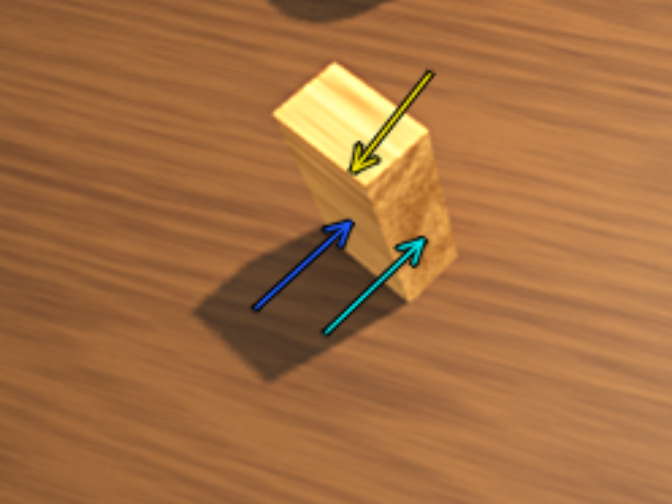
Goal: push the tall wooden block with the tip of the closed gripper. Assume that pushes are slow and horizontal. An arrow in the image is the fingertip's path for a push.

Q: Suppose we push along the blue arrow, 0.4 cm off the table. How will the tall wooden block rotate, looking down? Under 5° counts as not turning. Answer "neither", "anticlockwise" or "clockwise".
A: clockwise
